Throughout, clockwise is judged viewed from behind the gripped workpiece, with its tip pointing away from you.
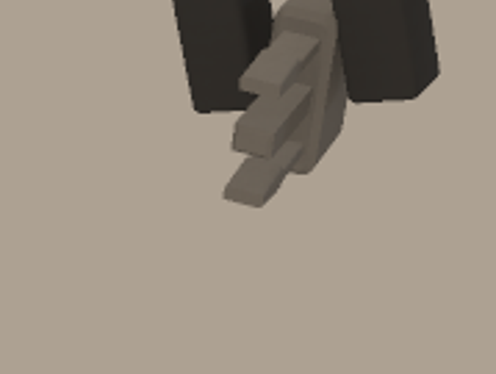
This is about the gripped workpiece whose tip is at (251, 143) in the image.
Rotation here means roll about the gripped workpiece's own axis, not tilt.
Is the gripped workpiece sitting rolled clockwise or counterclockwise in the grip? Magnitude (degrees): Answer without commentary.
counterclockwise, 19°
